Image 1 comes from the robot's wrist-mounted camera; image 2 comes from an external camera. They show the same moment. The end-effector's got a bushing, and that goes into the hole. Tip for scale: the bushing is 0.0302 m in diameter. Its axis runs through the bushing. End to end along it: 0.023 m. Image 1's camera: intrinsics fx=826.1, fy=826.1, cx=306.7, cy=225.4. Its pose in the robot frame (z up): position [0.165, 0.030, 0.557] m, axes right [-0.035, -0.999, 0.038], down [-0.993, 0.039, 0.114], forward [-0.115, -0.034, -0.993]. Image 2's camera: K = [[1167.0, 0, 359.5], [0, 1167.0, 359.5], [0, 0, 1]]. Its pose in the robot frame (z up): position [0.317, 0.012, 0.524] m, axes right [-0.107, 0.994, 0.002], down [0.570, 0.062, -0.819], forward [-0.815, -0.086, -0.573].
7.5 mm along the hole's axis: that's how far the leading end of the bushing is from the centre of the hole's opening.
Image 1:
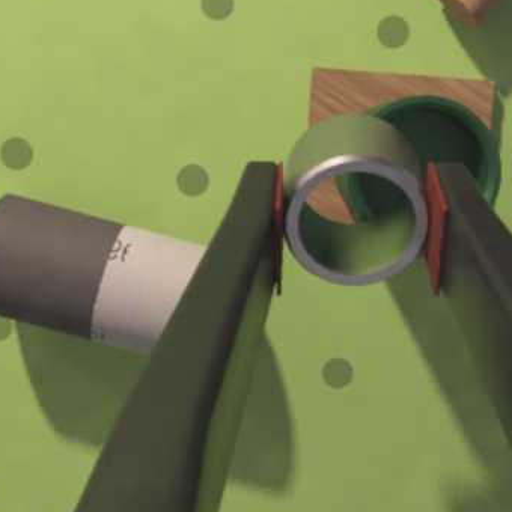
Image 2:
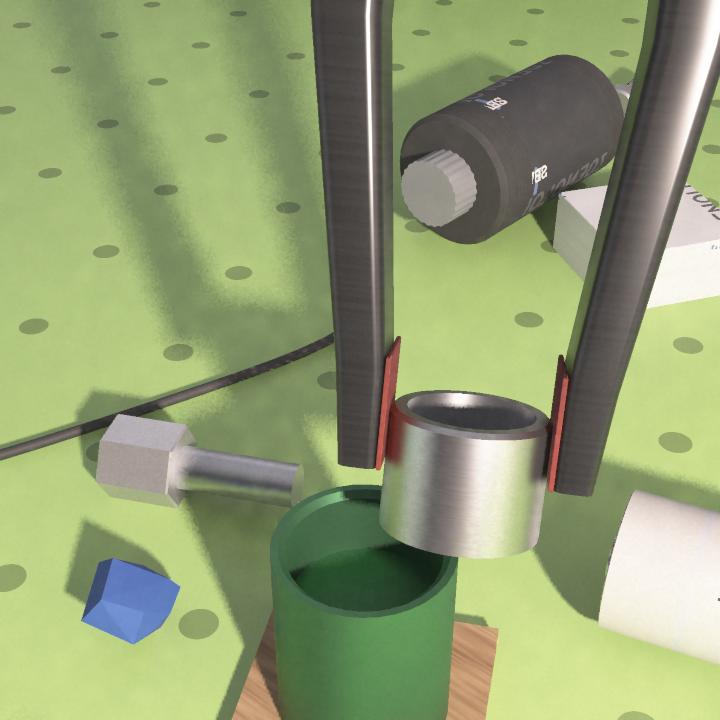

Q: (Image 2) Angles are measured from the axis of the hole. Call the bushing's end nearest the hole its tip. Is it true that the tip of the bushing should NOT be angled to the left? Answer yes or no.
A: yes
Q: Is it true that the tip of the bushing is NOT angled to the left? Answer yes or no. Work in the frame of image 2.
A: no
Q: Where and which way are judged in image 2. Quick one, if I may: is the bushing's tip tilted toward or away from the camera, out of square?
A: Toward
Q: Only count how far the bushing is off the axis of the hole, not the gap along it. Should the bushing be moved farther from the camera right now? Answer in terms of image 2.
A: Yes
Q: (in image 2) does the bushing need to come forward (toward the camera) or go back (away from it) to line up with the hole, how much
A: back, 1.2 mm
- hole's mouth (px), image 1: (424, 173)
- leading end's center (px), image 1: (351, 176)
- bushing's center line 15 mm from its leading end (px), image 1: (355, 207)
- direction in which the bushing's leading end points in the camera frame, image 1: [0.00, -0.48, 0.88]
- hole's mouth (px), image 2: (364, 546)
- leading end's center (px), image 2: (458, 526)
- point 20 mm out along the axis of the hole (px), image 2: (364, 467)
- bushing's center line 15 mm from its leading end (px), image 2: (467, 450)
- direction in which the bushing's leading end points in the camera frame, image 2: [-0.09, 0.97, 0.23]
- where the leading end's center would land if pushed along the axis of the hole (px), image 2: (456, 554)
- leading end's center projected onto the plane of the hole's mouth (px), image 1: (348, 175)
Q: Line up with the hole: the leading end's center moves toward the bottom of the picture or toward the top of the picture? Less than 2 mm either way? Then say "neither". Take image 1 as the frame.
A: neither
